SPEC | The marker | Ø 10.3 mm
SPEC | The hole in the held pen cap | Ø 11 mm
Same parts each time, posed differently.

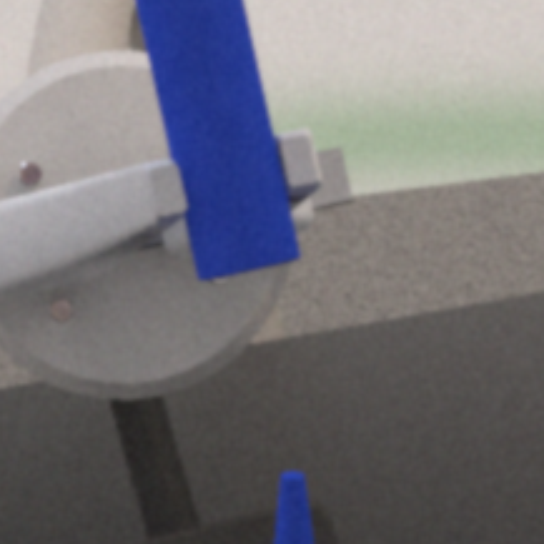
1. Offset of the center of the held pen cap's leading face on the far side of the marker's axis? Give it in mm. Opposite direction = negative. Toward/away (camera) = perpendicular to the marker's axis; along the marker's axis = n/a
-6
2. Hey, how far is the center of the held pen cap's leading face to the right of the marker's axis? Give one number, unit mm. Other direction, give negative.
-5
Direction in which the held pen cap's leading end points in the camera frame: [0.22, 0.98, 0.02]

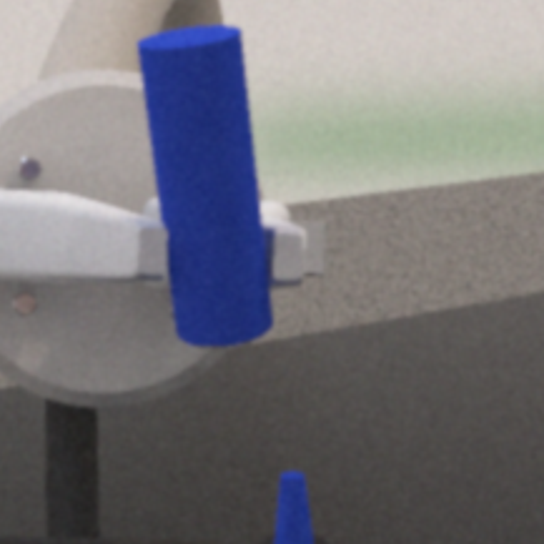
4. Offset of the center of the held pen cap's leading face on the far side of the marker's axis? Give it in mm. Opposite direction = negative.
6
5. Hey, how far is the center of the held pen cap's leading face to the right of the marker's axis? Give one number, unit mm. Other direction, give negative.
-8
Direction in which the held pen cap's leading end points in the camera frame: [0.14, 0.93, 0.34]

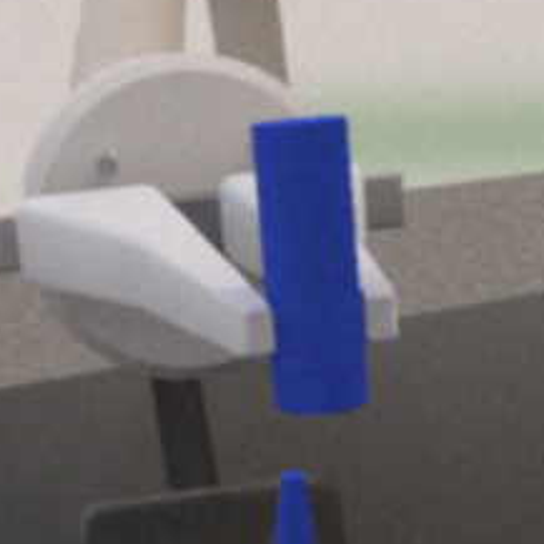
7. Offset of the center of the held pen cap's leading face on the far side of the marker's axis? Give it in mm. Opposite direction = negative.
13
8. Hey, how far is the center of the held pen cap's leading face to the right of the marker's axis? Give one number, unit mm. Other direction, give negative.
4
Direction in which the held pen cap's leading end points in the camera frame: [0.10, 0.98, 0.17]

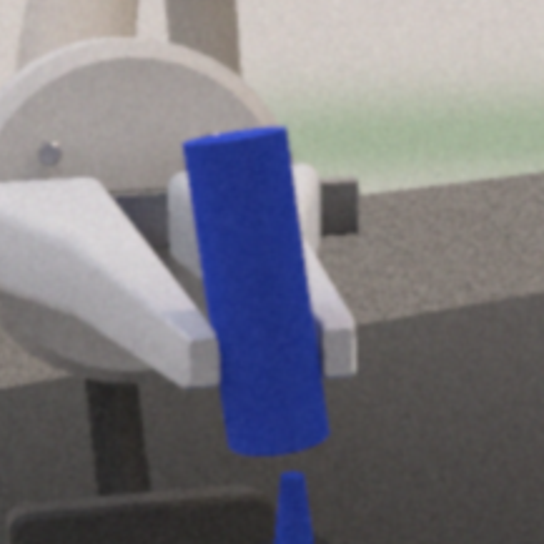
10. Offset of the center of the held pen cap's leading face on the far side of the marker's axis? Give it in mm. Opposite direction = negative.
-4
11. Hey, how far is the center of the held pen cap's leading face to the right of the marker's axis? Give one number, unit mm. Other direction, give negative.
-2
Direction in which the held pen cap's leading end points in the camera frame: [0.16, 0.97, 0.18]

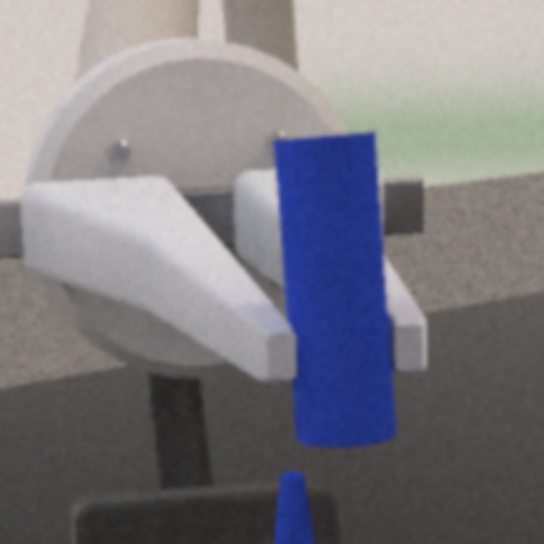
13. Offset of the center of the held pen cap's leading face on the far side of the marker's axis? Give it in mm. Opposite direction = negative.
2
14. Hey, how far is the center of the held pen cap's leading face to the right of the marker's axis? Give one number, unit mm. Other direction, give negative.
7
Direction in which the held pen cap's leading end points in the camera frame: [0.09, 0.99, 0.10]

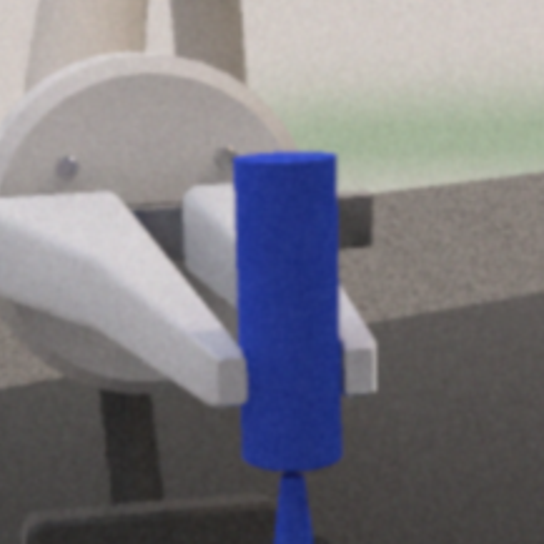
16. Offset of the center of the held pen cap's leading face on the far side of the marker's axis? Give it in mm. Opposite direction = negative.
0
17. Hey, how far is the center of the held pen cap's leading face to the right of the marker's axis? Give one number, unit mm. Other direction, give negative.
0
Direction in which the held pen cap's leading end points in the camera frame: [0.05, 0.98, 0.19]

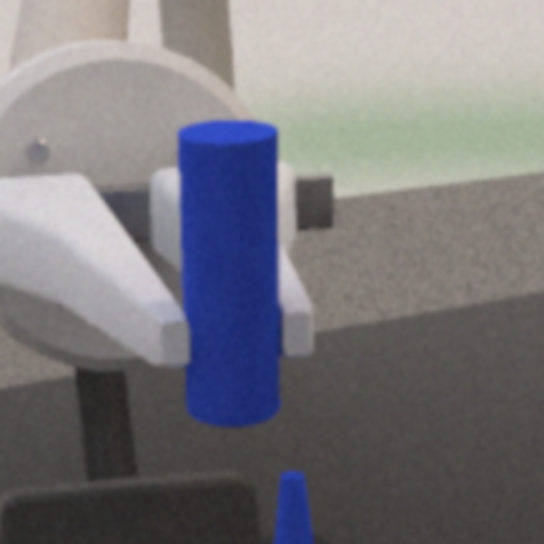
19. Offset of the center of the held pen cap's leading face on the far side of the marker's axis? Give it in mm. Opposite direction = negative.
11
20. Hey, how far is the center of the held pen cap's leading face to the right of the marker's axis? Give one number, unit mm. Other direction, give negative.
-8
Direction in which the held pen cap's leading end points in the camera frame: [0.05, 0.94, 0.34]

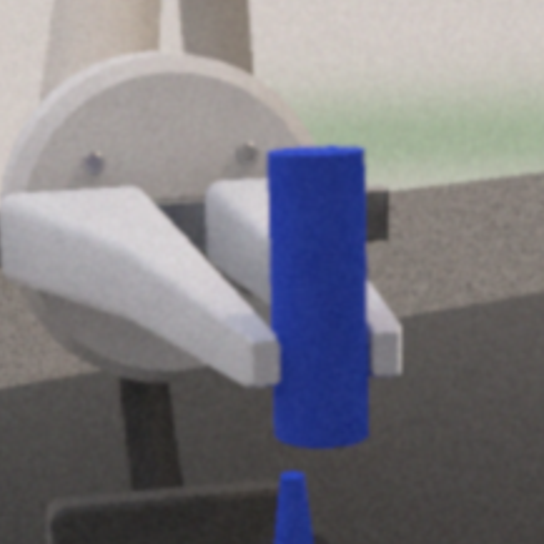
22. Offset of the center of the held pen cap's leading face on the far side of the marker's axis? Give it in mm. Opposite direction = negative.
11
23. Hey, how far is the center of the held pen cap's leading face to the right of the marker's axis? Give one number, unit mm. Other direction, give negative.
4
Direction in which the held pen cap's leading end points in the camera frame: [0.05, 0.98, 0.19]
